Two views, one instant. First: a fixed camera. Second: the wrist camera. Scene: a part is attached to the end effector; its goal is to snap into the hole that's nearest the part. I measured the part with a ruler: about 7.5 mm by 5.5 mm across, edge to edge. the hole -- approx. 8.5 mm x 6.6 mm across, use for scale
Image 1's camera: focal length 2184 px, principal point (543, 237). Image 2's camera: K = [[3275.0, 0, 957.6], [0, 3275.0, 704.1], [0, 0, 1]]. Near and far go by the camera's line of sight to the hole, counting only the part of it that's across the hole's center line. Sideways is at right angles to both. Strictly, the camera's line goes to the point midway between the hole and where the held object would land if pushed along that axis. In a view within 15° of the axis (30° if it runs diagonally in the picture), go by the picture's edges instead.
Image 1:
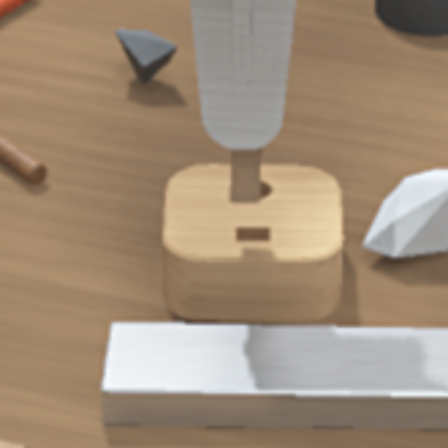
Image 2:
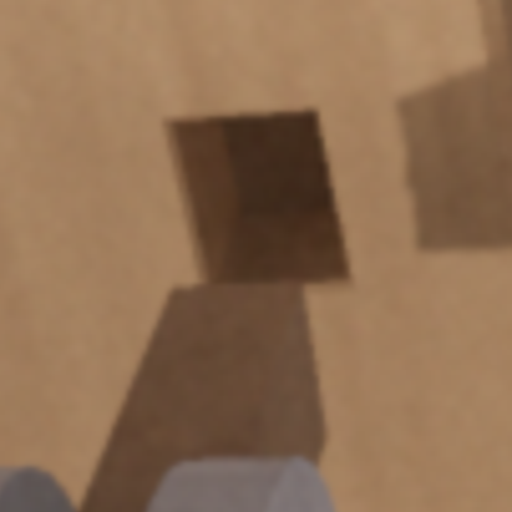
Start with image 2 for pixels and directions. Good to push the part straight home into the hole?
No. Turn the part 2.8° counterclockwise, as seen from its rear end. Shift the part 1.9 mm left and 1.3 mm to the near side. Then guide it straight in.
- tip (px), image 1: (245, 197)
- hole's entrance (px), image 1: (253, 233)
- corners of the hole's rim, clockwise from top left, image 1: (236, 226), (269, 227), (269, 240), (236, 240)
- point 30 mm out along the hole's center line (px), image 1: (254, 131)
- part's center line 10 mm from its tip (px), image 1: (245, 163)
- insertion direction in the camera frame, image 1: [-0.08, 0.85, 0.52]
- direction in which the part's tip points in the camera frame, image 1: [-0.08, 0.85, 0.52]
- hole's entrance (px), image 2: (262, 205)
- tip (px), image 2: (251, 362)
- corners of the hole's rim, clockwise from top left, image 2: (170, 123), (316, 112), (351, 284), (209, 294)
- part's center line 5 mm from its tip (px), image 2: (230, 419)
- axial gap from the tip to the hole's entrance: 11.4 mm
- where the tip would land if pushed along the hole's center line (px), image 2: (293, 243)
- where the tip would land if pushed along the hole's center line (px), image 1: (245, 235)
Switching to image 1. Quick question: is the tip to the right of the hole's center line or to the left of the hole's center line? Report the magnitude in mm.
left, 2.0 mm
